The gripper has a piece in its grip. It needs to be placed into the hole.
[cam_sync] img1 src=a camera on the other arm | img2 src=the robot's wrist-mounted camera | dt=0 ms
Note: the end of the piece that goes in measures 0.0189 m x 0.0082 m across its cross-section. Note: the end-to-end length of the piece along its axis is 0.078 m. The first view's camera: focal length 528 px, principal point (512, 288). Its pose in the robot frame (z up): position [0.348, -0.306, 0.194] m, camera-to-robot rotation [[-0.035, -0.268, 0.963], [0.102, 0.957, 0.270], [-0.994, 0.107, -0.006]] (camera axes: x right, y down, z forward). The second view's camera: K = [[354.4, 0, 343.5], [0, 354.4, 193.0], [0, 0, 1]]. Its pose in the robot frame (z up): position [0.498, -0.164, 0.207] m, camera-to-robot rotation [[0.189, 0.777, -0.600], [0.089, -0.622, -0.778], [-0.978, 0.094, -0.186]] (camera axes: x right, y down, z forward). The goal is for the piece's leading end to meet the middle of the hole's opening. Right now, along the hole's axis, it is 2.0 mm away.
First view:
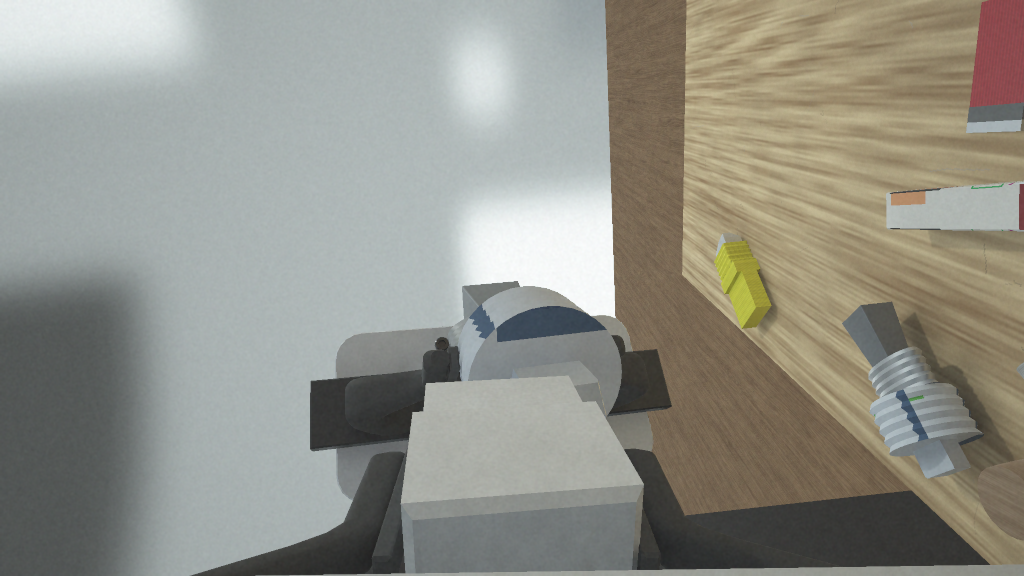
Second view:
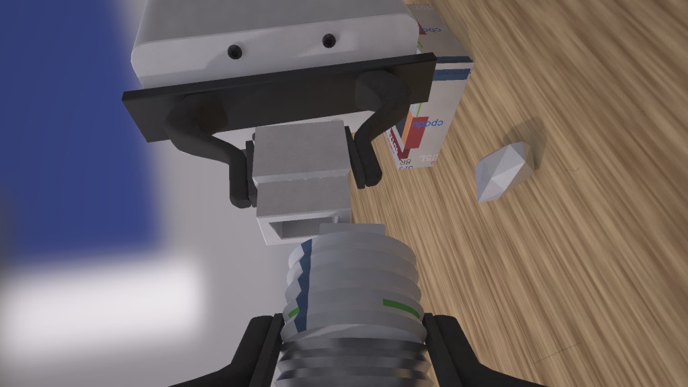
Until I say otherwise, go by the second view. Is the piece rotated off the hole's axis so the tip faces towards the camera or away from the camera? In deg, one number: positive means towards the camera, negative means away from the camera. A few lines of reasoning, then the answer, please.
Tip at (351, 230)
30 mm back along its center line: (353, 332)
If it were straight, that would be at (366, 332)
The difference has a component of 1.2 px towards the camera
At about 1.24 px/mm, that's 1.2 / 1.24 = 1.0 mm
Its back end leans asin(1.0 / 30) = 2° that way, so its tip points away from the camera
Answer: -2

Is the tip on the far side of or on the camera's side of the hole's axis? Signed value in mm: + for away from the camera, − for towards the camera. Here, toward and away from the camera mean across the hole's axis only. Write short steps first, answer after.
The second view: tip at (351, 230), hole at (306, 228)
The first view: tip at (564, 405), hole at (498, 416)
Let g be the gap along the axis, d the offset away from the second view's camera, and s the offset to the right in the second view
s ≈ 13.4 mm
In the second view it looks 1.5 mm out along the axis: 0.84 g + 0.54 d - 0.04 s = 1.5
In the first view it looks -0.4 mm out along the axis: 0.49 g + 0.86 d - 0.15 s = -0.4
Solving: g = 1.9 mm, d = 0.8 mm
Answer: 0.8

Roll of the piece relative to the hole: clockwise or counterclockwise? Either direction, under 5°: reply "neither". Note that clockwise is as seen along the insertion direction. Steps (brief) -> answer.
Across its tip, its midline runs from (322, 230) to (380, 231)
Matched to the hole, that would run from (322, 230) to (380, 230)
So it's rolled about 2° clockwise
Answer: neither

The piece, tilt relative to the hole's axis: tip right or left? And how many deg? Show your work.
Tip at (351, 230)
30 mm back along its center line: (353, 332)
If it were straight, that would be at (366, 332)
The difference has a component of 13.0 px left
At about 4.03 px/mm, that's 13.0 / 4.03 = 3.2 mm
Its back end leans asin(3.2 / 30) = 6° that way, so its tip points right
Answer: Right, 6°

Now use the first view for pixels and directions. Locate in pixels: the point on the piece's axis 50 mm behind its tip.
(509, 330)

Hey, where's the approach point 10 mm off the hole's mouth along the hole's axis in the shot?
(494, 393)

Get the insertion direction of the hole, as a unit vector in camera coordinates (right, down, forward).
[0.12, 0.26, -0.96]

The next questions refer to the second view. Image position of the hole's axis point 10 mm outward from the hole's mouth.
(308, 258)

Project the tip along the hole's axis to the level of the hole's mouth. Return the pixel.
(351, 225)

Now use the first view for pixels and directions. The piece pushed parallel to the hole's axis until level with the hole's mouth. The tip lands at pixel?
(566, 410)
